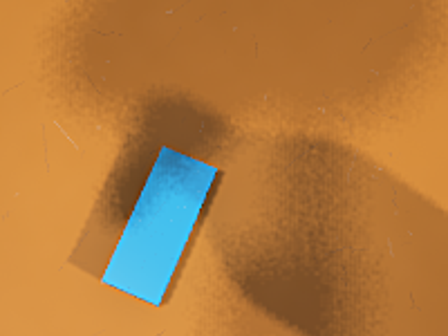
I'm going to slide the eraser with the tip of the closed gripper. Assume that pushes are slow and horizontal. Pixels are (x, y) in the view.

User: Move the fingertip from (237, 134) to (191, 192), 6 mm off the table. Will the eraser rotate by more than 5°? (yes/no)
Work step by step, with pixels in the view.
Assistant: In the view, it goes mostly down.
The center of mass is at (160, 226).
The push's line passes through the center of mass.
Pushing down, through the center of mass, slides it with almost no turn.
Answer: no
